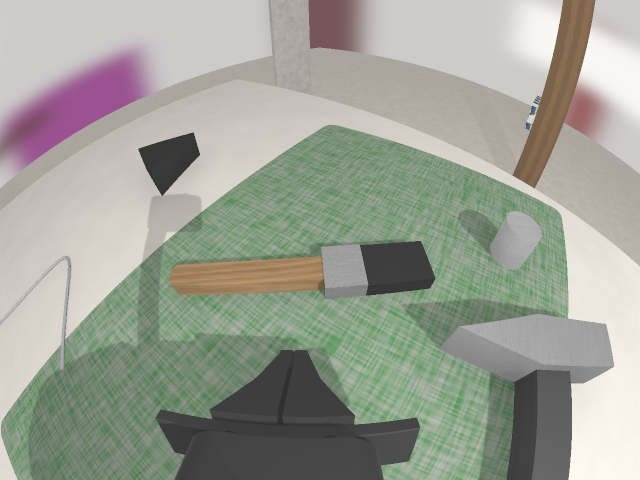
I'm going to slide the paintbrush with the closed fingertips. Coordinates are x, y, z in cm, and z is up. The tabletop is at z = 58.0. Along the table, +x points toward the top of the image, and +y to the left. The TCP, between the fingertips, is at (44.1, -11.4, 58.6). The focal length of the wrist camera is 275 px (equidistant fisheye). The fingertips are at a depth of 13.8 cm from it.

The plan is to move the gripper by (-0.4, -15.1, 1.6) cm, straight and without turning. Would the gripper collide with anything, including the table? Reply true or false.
true
